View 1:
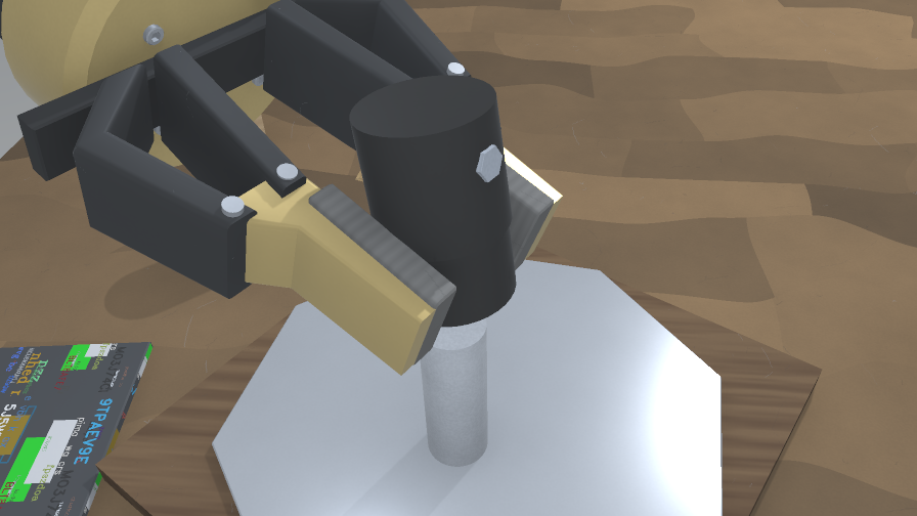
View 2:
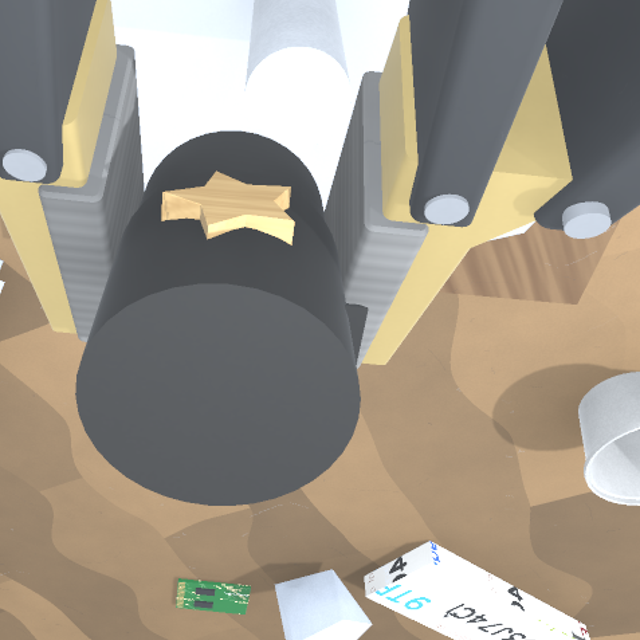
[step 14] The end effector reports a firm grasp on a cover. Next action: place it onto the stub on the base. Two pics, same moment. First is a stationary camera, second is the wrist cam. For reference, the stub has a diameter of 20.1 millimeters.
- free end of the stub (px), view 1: (451, 324)
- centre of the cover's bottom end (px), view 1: (455, 287)
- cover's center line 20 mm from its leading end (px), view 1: (443, 220)
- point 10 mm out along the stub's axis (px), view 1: (450, 299)
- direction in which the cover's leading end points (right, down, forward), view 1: [0.14, 0.81, 0.56]
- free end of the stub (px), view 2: (297, 99)
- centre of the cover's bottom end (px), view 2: (232, 218)
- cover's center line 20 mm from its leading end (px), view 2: (227, 276)
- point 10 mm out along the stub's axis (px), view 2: (298, 123)
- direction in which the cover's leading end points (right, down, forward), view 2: [0.04, -0.53, 0.85]
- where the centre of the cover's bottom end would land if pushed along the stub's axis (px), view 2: (239, 143)
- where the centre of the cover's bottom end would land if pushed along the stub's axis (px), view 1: (458, 361)
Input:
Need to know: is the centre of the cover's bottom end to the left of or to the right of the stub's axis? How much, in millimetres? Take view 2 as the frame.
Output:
11 mm left
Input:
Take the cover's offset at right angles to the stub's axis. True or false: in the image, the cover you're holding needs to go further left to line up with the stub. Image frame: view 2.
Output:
False
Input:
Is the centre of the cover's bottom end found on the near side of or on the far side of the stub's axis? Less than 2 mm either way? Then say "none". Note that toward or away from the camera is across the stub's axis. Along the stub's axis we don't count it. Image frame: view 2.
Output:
far side
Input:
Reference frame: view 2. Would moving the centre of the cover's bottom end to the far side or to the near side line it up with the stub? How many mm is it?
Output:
9 mm to the near side
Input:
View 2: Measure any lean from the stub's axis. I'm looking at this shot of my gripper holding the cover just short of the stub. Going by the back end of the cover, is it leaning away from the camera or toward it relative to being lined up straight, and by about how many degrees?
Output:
Toward the camera, 8°
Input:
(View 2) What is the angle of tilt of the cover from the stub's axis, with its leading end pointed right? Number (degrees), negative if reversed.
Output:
-1
